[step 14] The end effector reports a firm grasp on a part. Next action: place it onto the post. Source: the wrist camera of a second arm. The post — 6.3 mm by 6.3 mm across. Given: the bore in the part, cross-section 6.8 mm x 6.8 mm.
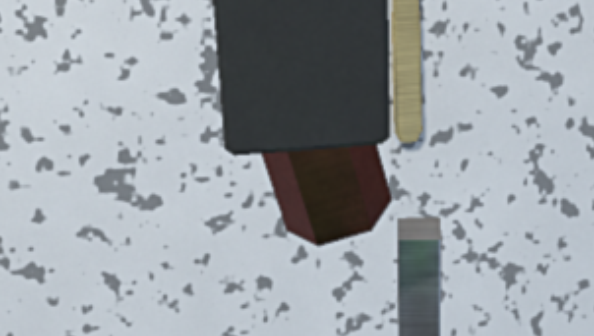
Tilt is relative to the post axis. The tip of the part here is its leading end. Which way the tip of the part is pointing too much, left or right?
It points too much to the right.
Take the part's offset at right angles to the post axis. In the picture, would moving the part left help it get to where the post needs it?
No
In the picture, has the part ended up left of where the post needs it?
Yes
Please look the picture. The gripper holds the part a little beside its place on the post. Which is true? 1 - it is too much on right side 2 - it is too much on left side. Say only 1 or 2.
2
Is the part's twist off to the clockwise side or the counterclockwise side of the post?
counterclockwise
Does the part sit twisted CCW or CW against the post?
It sits twisted 9° CCW.
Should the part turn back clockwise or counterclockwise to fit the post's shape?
clockwise
